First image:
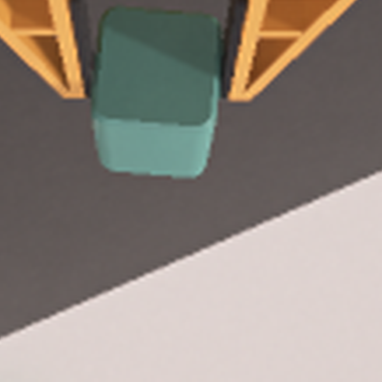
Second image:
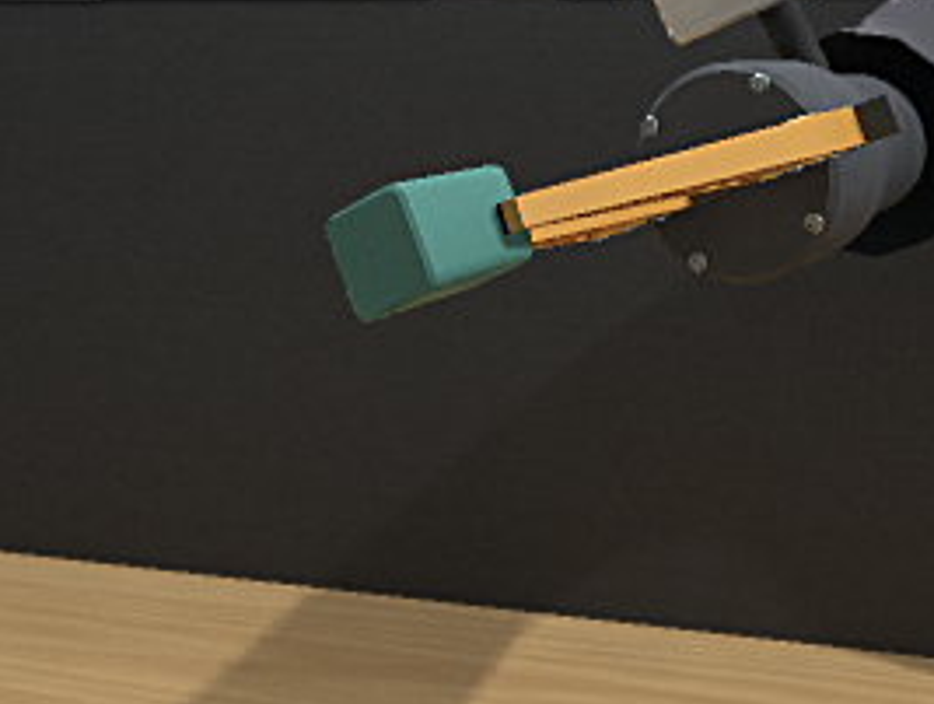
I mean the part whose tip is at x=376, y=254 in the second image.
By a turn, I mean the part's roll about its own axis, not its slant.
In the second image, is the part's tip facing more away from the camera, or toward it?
Toward
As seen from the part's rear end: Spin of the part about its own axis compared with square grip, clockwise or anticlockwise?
Clockwise
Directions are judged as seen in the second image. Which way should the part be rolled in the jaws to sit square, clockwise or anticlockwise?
Clockwise
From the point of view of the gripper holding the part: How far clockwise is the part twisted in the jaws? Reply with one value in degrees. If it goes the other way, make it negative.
4.8
